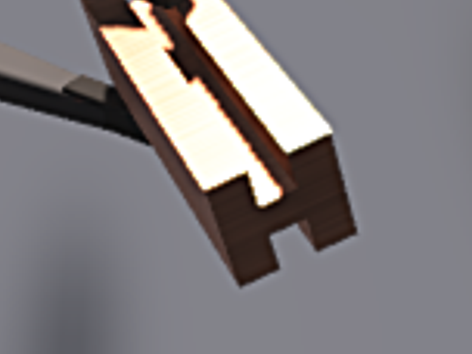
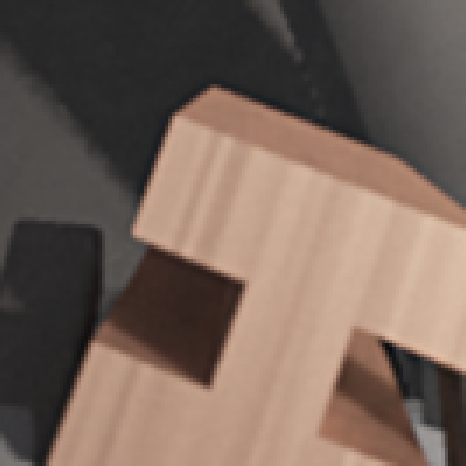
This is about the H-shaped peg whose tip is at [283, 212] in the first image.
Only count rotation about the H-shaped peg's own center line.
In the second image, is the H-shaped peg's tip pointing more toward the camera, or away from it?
away
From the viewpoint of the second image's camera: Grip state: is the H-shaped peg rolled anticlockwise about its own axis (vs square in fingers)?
no
